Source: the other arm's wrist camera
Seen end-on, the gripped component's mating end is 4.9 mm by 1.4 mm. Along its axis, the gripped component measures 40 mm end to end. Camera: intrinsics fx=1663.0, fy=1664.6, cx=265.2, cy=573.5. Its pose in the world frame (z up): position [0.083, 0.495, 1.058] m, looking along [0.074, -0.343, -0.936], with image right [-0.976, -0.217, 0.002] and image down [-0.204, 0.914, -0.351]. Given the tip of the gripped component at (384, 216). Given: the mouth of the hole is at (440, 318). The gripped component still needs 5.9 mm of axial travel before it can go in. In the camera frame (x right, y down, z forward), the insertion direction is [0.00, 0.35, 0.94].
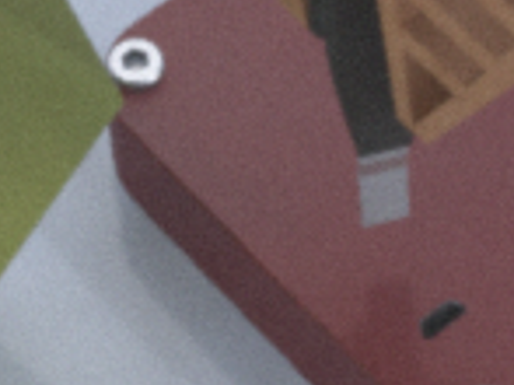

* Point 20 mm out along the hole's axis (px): (462, 210)
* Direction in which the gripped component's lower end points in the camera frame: [0.10, 0.44, 0.89]
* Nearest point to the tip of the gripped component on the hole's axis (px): (446, 288)
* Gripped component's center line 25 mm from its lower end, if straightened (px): (403, 59)
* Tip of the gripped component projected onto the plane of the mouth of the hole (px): (380, 248)

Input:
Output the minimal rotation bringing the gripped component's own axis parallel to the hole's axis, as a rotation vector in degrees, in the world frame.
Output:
[-4, -7, 0]

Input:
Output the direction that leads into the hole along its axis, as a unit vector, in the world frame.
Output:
[0.00, 0.00, -1.00]

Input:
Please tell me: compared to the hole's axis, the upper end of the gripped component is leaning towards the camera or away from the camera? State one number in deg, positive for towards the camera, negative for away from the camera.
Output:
-4

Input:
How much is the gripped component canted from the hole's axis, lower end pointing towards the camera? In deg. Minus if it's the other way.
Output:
4

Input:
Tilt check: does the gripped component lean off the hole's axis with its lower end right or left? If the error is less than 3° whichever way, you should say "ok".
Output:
Right

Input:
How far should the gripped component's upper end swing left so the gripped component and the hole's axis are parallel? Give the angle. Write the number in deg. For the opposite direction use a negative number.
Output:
-7

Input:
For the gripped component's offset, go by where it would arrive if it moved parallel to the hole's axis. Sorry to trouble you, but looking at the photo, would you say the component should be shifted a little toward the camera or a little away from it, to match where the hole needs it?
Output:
toward

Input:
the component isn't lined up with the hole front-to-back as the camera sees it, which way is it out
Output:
back, away from the camera

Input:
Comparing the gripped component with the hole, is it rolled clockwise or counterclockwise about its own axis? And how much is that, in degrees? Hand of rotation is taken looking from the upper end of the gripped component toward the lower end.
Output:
Clockwise, 27°

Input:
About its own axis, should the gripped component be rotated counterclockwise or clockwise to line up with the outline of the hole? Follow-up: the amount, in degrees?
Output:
Counterclockwise, 27°

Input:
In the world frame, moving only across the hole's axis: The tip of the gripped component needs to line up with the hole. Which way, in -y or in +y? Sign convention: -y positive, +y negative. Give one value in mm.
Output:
-6.8
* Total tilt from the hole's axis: 8°
